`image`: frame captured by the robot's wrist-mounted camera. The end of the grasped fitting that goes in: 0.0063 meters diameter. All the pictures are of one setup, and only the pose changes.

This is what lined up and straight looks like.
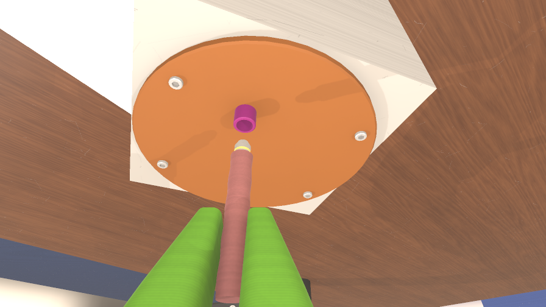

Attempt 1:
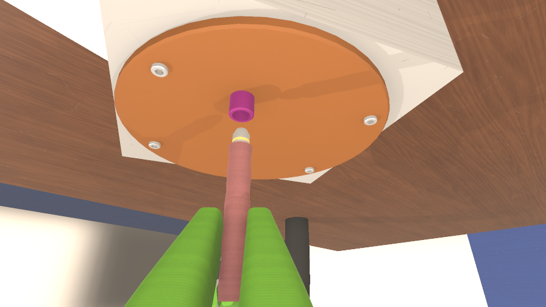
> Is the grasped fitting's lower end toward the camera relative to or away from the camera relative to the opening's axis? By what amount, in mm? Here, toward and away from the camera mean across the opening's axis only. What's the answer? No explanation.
Away, 3.6 mm
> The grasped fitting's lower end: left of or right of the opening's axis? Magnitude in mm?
Right, 0.4 mm

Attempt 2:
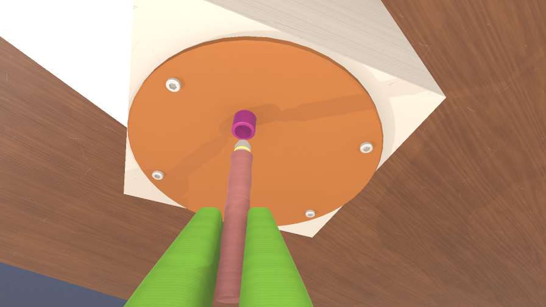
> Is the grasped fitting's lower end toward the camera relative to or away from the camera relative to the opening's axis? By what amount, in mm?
Away, 3.1 mm
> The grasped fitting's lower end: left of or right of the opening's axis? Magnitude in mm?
Right, 0.6 mm

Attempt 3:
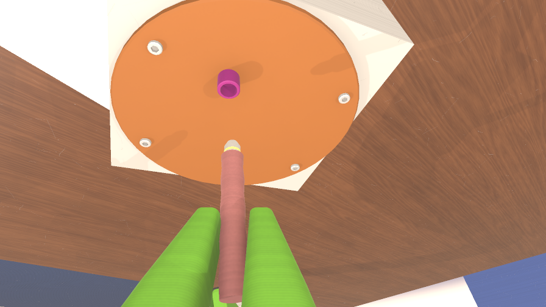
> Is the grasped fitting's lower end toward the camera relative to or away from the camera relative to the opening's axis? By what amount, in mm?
Away, 10.3 mm
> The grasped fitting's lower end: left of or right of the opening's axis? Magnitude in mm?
Right, 1.3 mm

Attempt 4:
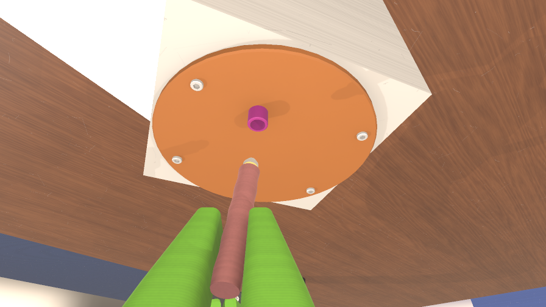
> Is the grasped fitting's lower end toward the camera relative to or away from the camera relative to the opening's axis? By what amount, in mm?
Away, 1.8 mm
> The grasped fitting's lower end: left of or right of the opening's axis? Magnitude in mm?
Left, 1.9 mm

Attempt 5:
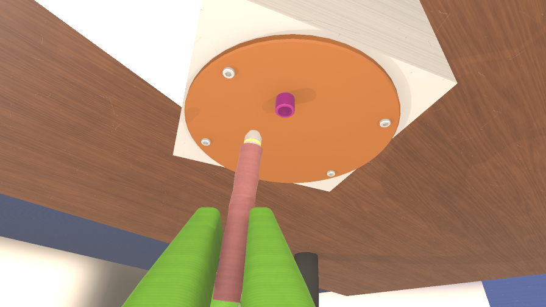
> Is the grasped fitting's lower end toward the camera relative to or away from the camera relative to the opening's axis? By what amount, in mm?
Toward, 16.6 mm
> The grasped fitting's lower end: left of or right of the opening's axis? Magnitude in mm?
Left, 12.3 mm

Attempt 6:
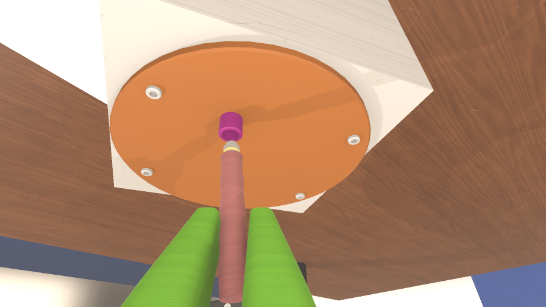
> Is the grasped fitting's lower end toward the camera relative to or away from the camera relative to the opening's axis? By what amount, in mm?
Away, 3.5 mm
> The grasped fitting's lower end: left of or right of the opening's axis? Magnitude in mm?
Right, 0.6 mm

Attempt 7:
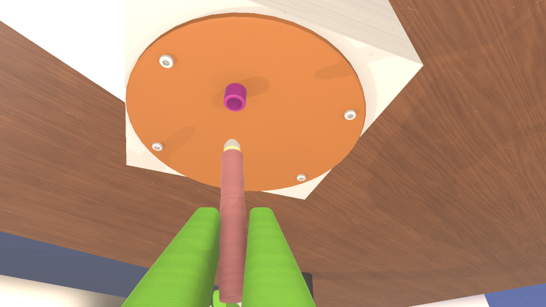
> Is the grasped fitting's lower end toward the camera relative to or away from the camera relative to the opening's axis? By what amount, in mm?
Away, 3.3 mm
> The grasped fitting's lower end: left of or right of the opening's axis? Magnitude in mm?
Right, 0.8 mm
